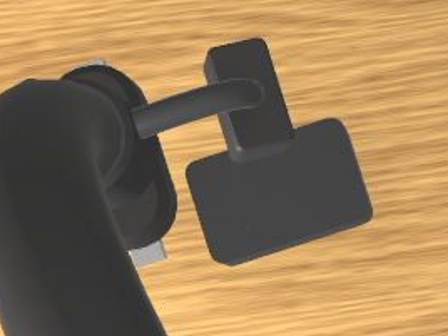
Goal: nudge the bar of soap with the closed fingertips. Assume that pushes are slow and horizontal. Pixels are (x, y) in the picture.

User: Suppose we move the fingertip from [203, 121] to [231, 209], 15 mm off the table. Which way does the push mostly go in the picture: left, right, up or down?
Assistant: down

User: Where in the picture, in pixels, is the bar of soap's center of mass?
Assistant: [280, 192]

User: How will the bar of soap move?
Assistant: It slides, and turns counterclockwise by about 35° (seen from above).
